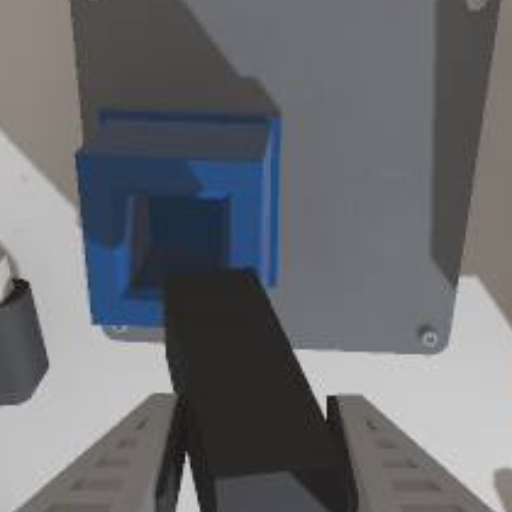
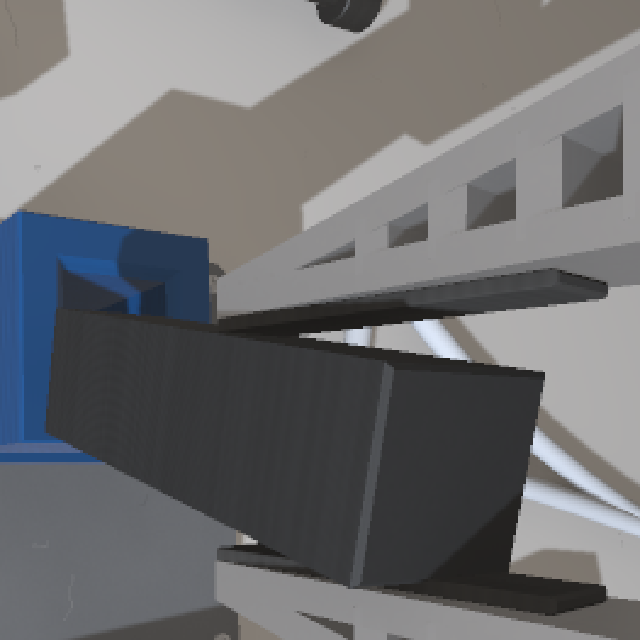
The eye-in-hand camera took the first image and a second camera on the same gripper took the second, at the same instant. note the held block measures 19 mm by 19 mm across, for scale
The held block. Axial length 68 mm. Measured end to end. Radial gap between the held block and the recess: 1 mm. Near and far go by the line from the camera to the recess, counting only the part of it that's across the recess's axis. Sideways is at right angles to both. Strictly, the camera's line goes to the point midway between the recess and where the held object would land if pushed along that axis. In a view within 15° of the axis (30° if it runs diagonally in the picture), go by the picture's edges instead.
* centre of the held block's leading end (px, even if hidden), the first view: (208, 310)
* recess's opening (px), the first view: (172, 248)
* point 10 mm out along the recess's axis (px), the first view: (164, 265)
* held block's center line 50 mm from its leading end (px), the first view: (254, 448)
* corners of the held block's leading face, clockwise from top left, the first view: (163, 274), (250, 268), (250, 344), (167, 351)
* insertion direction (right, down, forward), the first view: [0.06, -0.53, 0.84]
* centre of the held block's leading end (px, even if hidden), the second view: (104, 373)
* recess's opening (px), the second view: (122, 333)
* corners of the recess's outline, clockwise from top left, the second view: (67, 267), (171, 279), (174, 395), (69, 390)
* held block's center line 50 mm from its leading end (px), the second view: (314, 435)
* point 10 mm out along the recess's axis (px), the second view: (153, 322)
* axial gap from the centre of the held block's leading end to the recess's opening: 10 mm
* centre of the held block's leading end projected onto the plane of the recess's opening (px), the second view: (74, 381)
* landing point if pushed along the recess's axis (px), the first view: (213, 291)
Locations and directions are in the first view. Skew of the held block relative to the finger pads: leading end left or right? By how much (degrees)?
left, 11°
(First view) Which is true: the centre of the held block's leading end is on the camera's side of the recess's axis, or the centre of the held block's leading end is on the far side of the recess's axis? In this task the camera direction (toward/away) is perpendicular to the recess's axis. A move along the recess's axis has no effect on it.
far side
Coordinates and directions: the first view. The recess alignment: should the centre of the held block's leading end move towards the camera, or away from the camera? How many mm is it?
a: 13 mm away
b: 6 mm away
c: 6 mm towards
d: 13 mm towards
c
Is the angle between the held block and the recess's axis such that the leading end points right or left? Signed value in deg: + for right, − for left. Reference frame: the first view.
-15
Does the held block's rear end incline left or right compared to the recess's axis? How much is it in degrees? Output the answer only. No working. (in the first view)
right, 15°
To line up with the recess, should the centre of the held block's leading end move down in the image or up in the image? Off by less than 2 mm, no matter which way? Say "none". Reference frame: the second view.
up
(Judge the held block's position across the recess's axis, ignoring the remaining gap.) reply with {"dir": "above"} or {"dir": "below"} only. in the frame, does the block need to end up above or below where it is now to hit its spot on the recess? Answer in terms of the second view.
{"dir": "above"}
